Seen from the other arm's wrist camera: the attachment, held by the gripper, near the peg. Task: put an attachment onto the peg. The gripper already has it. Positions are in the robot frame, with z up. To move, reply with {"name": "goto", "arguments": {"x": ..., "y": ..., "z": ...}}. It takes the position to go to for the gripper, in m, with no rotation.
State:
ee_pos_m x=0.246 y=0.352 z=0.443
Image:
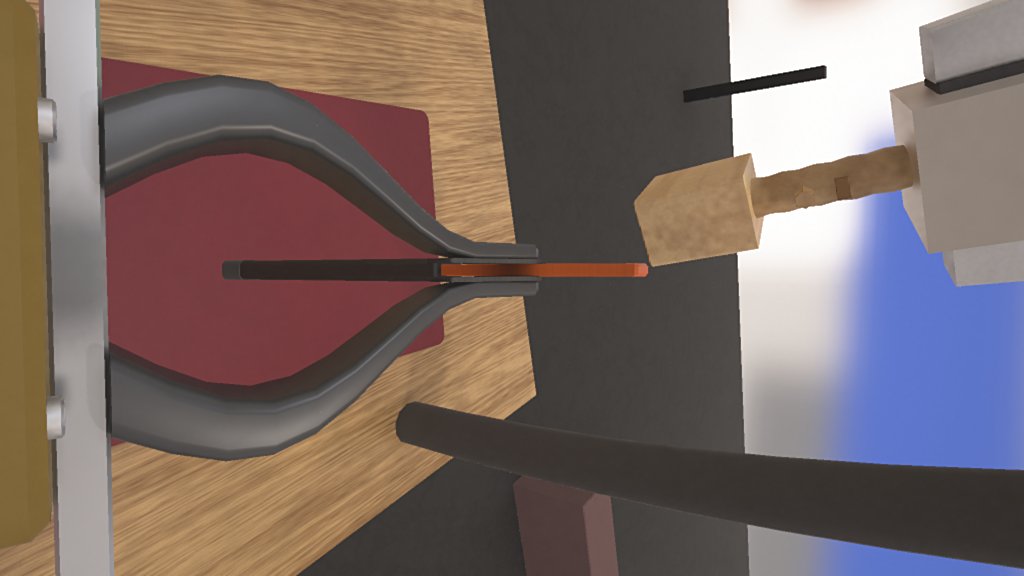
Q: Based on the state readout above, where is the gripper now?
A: x=0.246 y=0.352 z=0.443
